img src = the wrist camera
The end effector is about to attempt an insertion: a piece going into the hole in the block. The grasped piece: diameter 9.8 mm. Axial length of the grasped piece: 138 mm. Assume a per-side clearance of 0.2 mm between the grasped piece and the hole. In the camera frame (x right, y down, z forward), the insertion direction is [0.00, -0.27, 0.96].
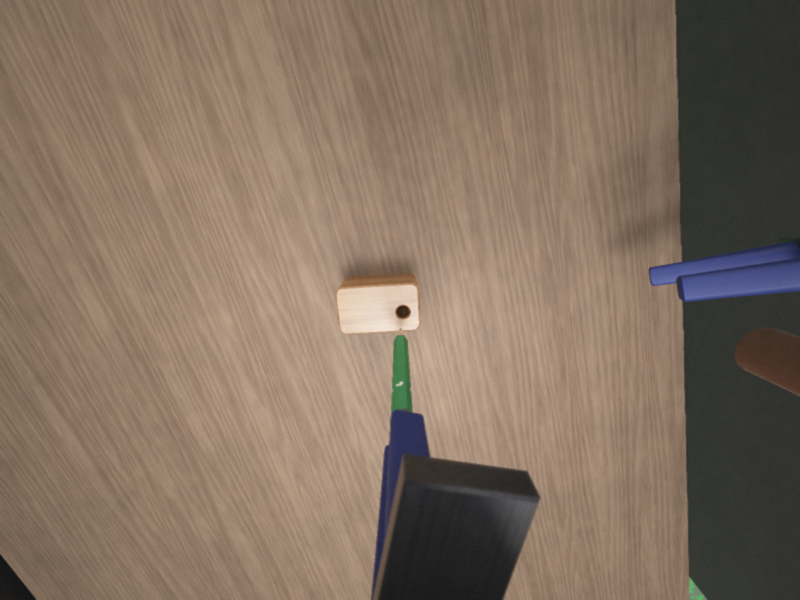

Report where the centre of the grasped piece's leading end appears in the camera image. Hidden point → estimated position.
[400, 329]
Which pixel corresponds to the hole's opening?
[402, 312]
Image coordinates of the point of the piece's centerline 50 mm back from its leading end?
[400, 358]
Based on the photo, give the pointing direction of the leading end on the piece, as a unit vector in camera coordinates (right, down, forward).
[0.00, -0.27, 0.96]
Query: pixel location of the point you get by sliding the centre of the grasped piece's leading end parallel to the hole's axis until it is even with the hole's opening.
[400, 328]
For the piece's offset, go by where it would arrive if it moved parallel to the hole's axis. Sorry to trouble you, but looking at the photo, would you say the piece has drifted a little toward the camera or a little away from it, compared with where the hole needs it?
away
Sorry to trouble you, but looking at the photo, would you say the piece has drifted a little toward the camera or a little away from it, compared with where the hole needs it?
away
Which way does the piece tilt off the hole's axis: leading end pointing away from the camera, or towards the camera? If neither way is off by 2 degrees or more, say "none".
none
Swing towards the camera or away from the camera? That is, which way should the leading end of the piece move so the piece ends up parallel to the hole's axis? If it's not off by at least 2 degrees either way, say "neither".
neither
